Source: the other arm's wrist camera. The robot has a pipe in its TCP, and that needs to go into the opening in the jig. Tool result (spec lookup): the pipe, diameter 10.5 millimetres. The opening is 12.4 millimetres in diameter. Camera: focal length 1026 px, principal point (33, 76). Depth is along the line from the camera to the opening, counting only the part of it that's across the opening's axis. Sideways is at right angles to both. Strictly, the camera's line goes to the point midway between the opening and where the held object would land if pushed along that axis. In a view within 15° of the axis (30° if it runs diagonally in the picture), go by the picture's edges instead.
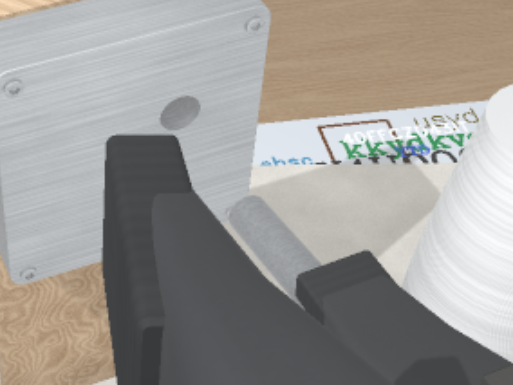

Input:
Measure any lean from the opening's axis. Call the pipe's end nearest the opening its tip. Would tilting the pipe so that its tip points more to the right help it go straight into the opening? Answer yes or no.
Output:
yes

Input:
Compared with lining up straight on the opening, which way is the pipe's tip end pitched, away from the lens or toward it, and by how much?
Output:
Away from the lens, 11°
